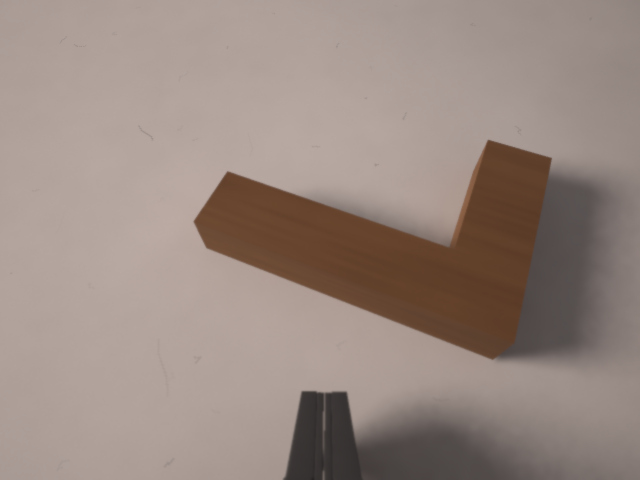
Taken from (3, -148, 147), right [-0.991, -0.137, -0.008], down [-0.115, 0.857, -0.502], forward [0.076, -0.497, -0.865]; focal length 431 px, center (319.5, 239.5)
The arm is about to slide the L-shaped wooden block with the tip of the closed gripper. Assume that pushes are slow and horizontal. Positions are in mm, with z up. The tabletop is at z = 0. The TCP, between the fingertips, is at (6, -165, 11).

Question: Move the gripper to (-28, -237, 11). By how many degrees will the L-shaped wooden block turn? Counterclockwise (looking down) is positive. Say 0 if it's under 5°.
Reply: 27
